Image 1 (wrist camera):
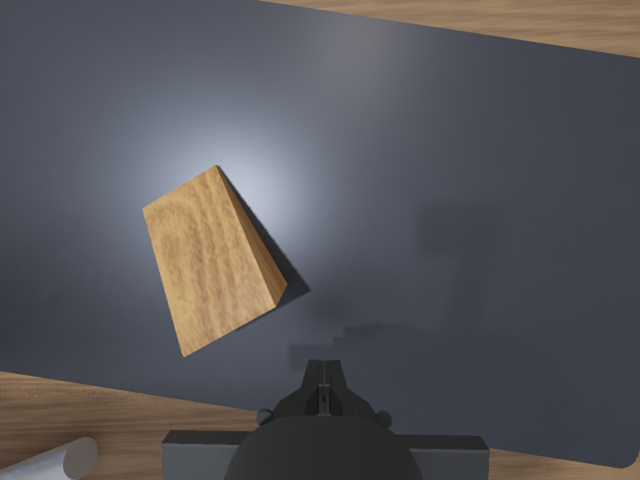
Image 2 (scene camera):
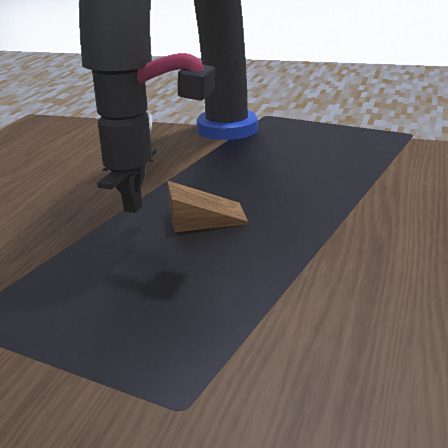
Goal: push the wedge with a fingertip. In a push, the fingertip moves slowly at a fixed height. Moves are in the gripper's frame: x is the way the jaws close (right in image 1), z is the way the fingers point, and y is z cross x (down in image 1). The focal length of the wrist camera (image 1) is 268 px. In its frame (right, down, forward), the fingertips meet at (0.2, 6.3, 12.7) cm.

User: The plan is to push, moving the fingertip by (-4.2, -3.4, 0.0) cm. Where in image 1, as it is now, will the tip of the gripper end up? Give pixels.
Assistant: (234, 300)

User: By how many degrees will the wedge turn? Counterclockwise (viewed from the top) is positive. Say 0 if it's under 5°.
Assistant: 0

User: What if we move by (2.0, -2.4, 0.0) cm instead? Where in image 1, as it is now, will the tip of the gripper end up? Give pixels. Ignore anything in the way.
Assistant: (367, 324)

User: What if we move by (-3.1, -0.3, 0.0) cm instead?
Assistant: (258, 364)
